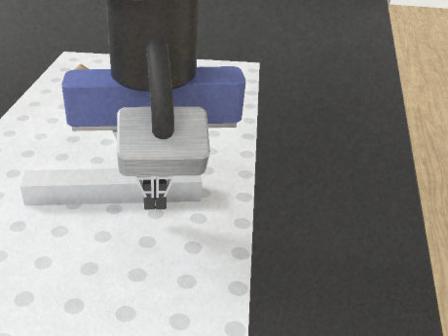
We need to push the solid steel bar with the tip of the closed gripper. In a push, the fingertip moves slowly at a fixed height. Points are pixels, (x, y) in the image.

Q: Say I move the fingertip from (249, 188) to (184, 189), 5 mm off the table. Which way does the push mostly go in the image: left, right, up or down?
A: left

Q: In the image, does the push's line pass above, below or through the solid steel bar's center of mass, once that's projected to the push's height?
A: Through it

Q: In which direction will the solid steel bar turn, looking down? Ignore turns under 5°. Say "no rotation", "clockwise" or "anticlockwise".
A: no rotation
